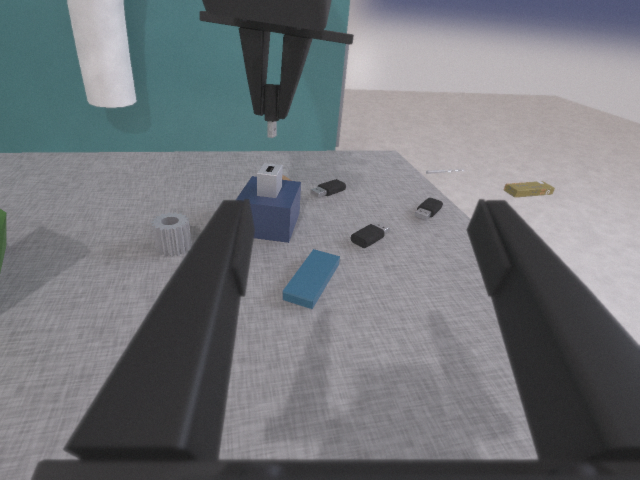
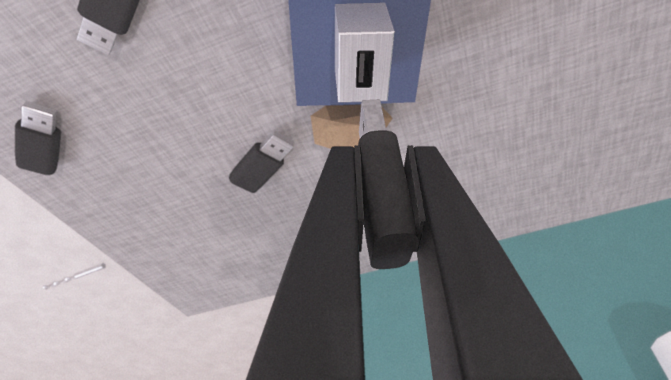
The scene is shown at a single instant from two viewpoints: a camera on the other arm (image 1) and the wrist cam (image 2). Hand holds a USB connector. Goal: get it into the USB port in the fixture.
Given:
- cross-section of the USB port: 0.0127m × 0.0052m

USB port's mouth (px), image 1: (270, 168)
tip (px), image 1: (271, 136)
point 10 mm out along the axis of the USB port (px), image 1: (270, 157)
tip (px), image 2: (368, 115)
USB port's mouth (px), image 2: (364, 69)
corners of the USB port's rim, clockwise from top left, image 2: (356, 50), (374, 50), (372, 87), (355, 88)
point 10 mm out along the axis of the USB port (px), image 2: (368, 87)
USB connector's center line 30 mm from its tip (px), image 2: (387, 219)
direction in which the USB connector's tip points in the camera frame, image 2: [-0.09, -0.83, 0.55]
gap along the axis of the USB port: 28.1 mm
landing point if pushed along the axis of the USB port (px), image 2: (358, 59)
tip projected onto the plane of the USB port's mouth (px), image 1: (271, 170)
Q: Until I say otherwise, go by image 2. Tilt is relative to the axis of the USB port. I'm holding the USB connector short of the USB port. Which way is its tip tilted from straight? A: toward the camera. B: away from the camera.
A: A
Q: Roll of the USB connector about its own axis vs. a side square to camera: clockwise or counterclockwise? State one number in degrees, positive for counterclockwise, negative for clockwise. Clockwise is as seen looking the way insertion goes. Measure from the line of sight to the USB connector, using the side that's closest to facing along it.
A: -11
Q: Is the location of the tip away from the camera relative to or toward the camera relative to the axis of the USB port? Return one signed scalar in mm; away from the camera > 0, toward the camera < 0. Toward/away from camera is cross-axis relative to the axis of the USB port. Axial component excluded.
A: -3.8
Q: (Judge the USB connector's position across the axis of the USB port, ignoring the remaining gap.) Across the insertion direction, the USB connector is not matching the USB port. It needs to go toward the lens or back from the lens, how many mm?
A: Back from the lens, 3.8 mm.
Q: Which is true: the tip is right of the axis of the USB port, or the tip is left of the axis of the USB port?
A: left
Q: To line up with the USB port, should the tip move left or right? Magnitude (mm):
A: right, 1.2 mm
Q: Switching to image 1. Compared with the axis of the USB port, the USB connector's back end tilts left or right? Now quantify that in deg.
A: 0°
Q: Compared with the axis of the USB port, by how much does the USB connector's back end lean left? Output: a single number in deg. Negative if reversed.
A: 0
